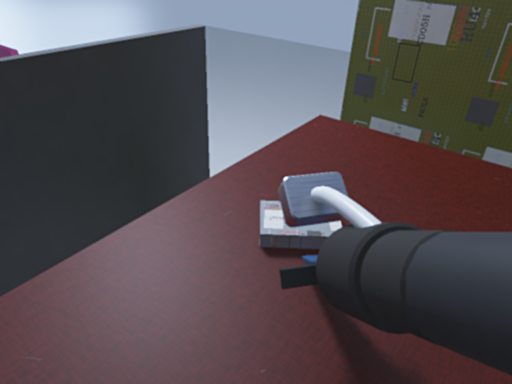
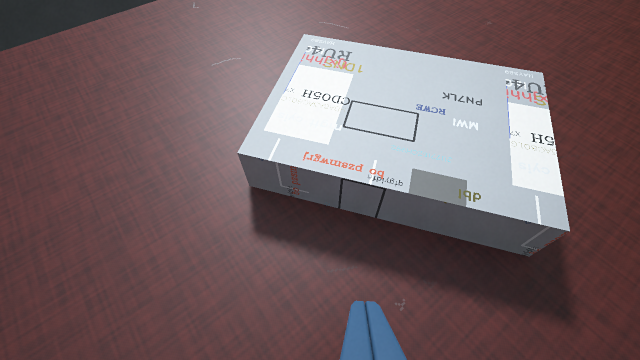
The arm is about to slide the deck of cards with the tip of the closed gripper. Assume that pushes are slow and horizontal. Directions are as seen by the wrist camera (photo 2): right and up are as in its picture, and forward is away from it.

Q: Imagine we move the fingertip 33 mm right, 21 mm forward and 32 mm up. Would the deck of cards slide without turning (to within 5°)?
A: No
